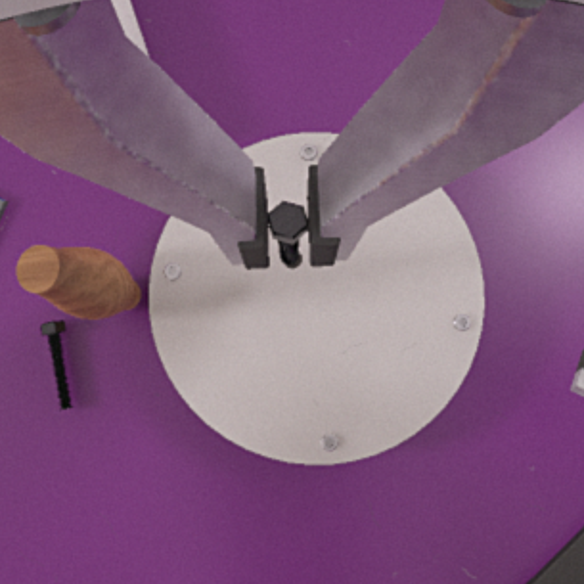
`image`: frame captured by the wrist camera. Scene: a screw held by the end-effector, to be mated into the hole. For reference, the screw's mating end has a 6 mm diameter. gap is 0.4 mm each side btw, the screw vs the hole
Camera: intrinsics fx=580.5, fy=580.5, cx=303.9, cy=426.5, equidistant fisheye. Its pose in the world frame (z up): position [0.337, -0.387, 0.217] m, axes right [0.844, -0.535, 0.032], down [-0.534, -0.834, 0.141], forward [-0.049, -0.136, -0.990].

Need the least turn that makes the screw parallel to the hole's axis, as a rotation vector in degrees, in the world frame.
[6, -3, 0]

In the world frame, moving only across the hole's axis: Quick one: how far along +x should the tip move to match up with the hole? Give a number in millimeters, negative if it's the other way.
2.2

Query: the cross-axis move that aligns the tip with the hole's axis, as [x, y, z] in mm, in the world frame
[2.2, 1.2, 0.0]

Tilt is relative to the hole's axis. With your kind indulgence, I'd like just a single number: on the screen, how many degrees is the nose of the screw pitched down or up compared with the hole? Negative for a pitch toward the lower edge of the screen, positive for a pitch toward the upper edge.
-7.0°

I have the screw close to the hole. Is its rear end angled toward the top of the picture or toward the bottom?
Top

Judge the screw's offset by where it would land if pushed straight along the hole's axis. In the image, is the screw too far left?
Yes

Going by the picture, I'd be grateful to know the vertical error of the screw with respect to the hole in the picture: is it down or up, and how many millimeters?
Down, 2.2 mm

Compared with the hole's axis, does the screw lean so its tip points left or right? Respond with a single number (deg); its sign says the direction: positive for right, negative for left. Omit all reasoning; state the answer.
0.9

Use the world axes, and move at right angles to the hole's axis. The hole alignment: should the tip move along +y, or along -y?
+y

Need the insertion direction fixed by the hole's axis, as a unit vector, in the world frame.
[0.00, 0.00, -1.00]

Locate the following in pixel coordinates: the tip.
(289, 256)

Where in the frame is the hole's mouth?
(292, 258)

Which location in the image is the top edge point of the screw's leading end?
(289, 247)

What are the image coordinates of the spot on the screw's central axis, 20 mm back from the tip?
(288, 236)

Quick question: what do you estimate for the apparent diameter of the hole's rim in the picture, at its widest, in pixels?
21

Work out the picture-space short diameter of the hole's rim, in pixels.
20

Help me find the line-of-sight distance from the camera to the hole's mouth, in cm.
19.6 cm

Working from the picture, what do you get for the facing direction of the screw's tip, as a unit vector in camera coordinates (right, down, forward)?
[-0.02, -0.02, 1.00]

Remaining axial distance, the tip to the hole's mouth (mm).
Hard to tell when looking along the axis: probably 16 to 37 mm. A look from the side would help.

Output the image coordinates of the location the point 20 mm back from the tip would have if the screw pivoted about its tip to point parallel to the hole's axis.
(289, 245)

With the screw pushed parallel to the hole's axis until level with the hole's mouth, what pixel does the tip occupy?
(288, 265)

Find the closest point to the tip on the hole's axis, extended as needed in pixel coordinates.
(293, 249)

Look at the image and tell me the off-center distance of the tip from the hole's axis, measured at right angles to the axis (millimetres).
2.5
